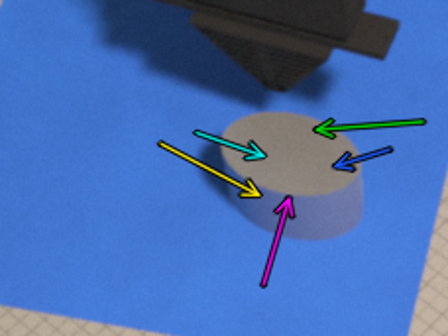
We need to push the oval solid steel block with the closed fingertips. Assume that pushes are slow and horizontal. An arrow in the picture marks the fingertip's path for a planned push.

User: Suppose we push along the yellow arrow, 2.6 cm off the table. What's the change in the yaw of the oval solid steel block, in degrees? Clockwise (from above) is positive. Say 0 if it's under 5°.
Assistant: -19
